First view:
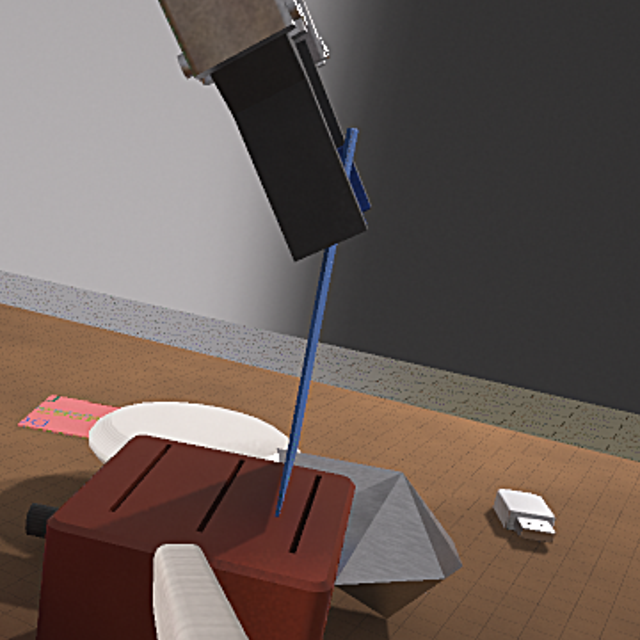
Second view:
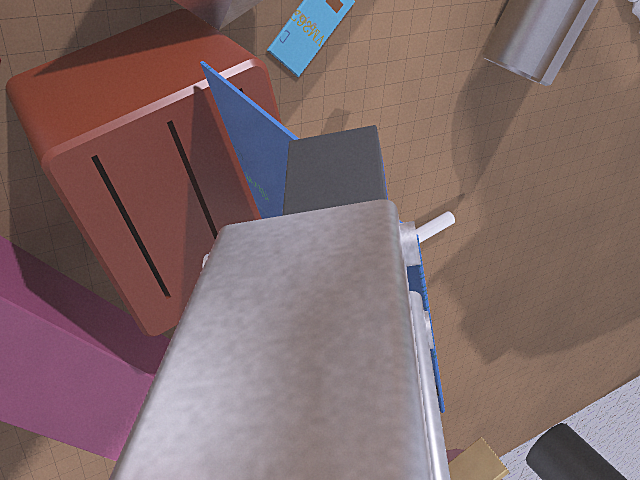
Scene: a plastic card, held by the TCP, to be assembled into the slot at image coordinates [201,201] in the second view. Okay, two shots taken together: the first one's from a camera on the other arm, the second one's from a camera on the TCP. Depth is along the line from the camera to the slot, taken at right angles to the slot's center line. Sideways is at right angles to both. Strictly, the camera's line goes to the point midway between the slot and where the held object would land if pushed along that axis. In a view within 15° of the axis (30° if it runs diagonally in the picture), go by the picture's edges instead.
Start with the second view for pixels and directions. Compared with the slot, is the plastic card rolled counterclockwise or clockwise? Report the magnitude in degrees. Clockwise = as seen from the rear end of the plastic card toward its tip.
Counterclockwise, 3 degrees

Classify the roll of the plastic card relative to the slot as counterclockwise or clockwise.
Counterclockwise

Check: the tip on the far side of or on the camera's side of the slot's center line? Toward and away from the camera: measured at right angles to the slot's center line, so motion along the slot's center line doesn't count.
Camera's side

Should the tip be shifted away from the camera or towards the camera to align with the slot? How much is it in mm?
Away, 7.7 mm

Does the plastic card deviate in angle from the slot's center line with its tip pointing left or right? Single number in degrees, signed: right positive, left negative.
0

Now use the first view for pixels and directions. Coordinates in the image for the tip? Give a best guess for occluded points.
(287, 479)

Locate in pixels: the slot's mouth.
(223, 492)

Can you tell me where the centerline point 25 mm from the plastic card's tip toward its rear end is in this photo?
(304, 386)

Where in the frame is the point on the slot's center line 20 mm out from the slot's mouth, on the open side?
(235, 416)

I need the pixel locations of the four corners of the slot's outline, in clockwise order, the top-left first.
(239, 460), (245, 461), (203, 531), (196, 529)

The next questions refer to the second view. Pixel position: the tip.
(234, 147)

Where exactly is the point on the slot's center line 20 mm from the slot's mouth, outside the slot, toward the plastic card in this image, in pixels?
(230, 236)

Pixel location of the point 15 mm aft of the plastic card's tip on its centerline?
(259, 170)

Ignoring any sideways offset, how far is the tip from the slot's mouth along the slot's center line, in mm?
2.2 mm

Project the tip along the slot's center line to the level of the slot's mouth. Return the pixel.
(231, 144)

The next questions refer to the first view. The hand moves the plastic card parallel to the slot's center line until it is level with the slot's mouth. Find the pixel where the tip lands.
(285, 487)

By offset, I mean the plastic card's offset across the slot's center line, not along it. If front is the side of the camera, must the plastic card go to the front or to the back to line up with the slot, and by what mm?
To the front, 11.2 mm.

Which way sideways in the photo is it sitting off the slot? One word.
right

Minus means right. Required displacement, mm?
15.3 mm
